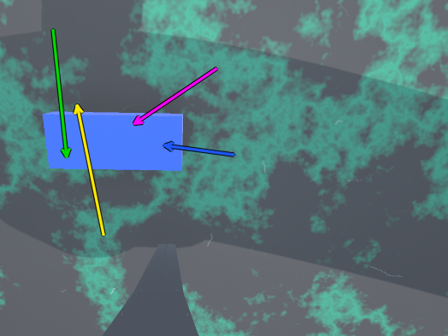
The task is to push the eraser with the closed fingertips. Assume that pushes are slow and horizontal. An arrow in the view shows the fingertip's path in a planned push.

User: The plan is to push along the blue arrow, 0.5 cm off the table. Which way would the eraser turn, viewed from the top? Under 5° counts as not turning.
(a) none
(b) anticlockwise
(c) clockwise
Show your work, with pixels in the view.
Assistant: The push goes from [233, 154] to [165, 145].
In the view, it goes mostly left.
The center of mass is at [117, 140].
The push's line passes through the center of mass.
Pushing left, through the center of mass, slides it with almost no turn.
Answer: a
